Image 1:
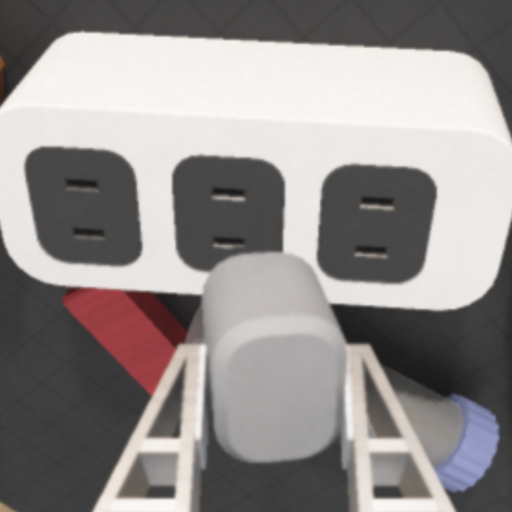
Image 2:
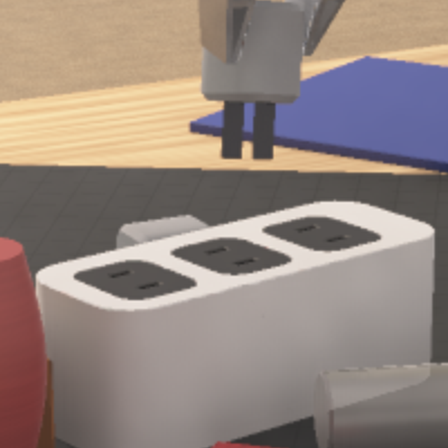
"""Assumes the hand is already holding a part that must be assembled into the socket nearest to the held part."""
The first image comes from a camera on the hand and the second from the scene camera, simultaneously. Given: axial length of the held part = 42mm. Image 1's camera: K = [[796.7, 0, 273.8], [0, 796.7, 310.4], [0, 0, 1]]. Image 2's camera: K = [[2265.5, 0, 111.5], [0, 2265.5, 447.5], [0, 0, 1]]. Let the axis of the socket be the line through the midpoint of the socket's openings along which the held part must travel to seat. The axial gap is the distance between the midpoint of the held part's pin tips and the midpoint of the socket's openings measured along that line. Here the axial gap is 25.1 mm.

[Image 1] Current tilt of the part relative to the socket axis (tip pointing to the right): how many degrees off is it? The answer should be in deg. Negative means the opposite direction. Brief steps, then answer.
Tip at (250, 278)
30 mm back along its center line: (271, 359)
If it were straight, that would be at (233, 384)
The difference has a component of 32.2 px to the right
At about 6.05 px/mm, that's 32.2 / 6.05 = 5.3 mm
Its tail end leans asin(5.3 / 30) = 10° that way, so its tip points to the left
Final answer: -10
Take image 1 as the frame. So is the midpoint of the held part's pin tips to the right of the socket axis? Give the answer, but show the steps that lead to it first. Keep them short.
Tip at (250, 278), socket at (228, 218)
Gap along the axis ≈ 25.1 mm
Pushed straight in, it lands at (261, 211)
Its miss has a component of 30.6 px to the right
Scale that way ≈ 4.51 px/mm
Offset = 30.6 / 4.51 = 6.8 mm
Final answer: yes
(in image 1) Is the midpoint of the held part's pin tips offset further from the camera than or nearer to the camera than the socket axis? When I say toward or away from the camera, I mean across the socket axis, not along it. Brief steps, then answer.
Image 1: tip at (250, 278), socket at (228, 218)
Image 2: tip at (246, 159), socket at (231, 255)
Let g be the gap along the axis, d the offset away from image 1's camera, and s the offset to the right in image 1
s ≈ 6.8 mm
In image 1 it looks 10.4 mm out along the axis: 0.54 g + 0.84 d - 0.03 s = 10.4
In image 2 it looks 25.9 mm out along the axis: 0.95 g - 0.26 d + 0.15 s = 25.9
Solving: g = 25.2 mm, d = -3.6 mm
Final answer: nearer
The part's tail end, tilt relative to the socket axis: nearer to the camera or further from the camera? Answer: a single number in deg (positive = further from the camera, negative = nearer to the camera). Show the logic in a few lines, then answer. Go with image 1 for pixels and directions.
Tip at (250, 278)
30 mm back along its center line: (271, 359)
If it were straight, that would be at (233, 384)
The difference has a component of 27.1 px nearer to the camera
At about 4.44 px/mm, that's 27.1 / 4.44 = 6.1 mm
Its tail end leans asin(6.1 / 30) = 12° that way, so its tip points further from the camera
Final answer: -12
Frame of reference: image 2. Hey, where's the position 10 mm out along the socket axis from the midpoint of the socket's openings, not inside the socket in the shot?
(231, 220)
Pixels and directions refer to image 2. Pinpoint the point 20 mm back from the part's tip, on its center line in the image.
(250, 84)
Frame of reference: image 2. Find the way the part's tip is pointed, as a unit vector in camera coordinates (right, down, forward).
[-0.05, 0.99, 0.12]
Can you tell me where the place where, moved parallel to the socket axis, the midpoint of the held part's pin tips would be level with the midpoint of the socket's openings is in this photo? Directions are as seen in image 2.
(246, 248)
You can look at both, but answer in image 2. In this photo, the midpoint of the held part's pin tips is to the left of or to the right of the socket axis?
right
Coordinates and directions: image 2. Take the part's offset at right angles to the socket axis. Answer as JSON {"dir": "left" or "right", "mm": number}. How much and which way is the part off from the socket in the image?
{"dir": "right", "mm": 4.2}
